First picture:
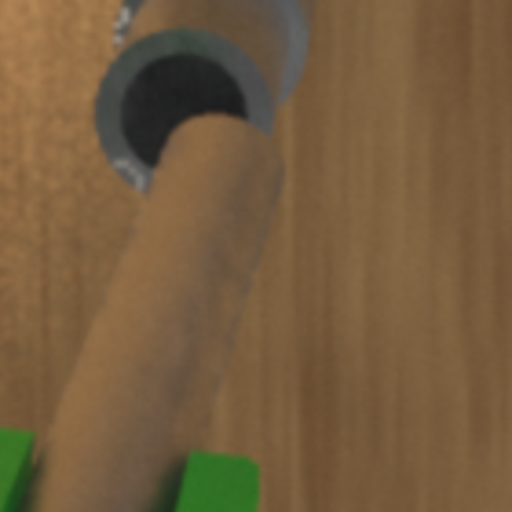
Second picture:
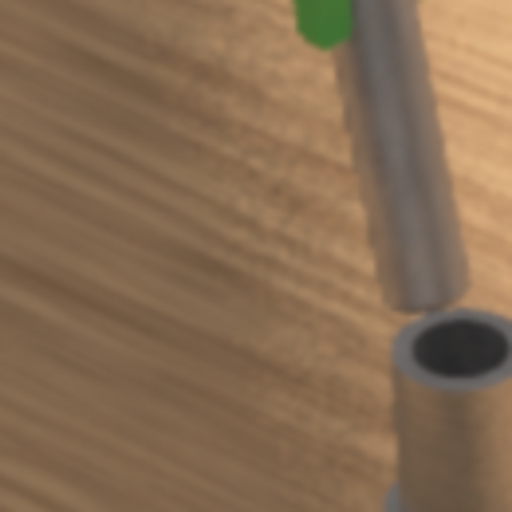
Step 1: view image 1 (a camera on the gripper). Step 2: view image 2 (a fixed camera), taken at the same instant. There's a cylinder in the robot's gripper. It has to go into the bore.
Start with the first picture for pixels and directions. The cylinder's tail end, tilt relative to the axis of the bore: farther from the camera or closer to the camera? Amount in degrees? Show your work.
Tip at (227, 156)
30 mm back along its center line: (142, 392)
If it were straight, that would be at (192, 286)
The difference has a component of 127.3 px farther from the camera
At about 11.99 px/mm, that's 127.3 / 11.99 = 10.6 mm
Its tail end leans asin(10.6 / 30) = 21° that way, so its tip points closer to the camera
Final answer: 21° farther
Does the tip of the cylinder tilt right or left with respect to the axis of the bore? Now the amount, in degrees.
2° right
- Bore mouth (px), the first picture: (183, 115)
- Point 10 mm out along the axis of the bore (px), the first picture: (171, 149)
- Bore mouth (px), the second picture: (460, 348)
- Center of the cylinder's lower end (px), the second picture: (429, 302)
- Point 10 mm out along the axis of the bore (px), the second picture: (458, 286)
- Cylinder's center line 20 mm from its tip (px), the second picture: (398, 152)
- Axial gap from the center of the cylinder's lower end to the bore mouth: 10.3 mm
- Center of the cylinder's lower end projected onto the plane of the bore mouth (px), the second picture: (431, 367)
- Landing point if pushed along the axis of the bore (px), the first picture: (237, 120)
